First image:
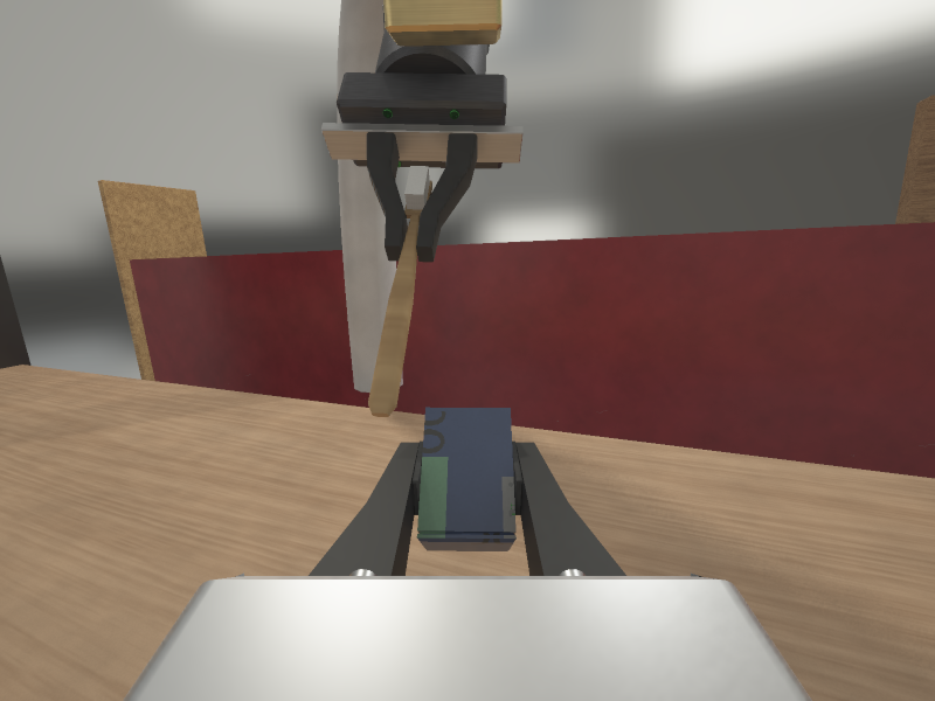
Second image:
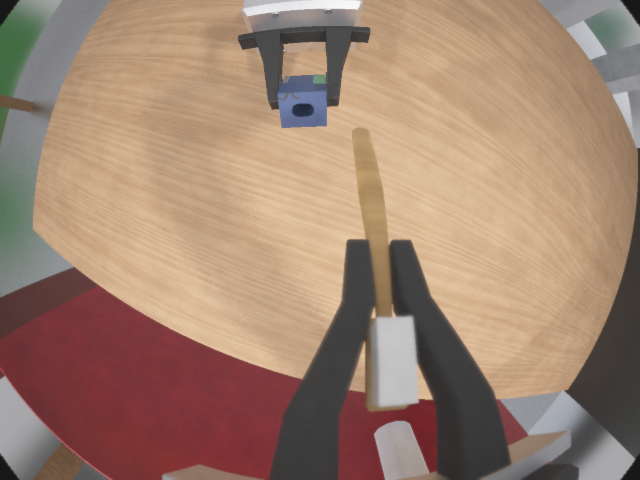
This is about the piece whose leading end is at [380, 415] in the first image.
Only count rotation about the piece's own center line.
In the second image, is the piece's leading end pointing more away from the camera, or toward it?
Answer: away

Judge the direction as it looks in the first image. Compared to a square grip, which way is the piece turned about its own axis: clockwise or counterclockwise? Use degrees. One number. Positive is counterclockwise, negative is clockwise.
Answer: 0
